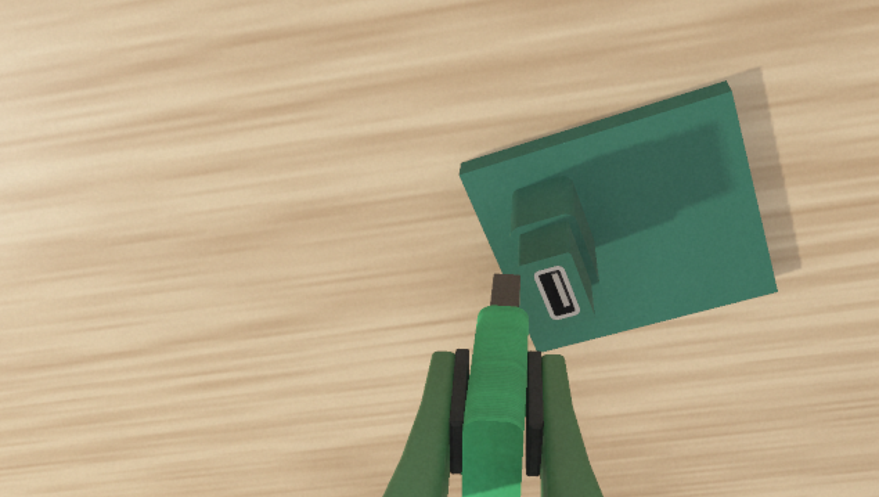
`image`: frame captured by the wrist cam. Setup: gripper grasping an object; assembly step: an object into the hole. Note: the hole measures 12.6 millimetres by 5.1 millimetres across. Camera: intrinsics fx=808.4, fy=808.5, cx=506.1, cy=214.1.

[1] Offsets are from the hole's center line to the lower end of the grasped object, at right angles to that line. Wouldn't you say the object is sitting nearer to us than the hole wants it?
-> Yes

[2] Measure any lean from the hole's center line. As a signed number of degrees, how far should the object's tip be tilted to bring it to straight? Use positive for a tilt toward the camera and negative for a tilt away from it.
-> +3°

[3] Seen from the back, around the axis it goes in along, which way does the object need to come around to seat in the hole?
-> Counterclockwise

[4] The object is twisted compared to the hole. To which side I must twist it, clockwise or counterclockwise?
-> Counterclockwise

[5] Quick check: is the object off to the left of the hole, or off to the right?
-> It's off to the left.
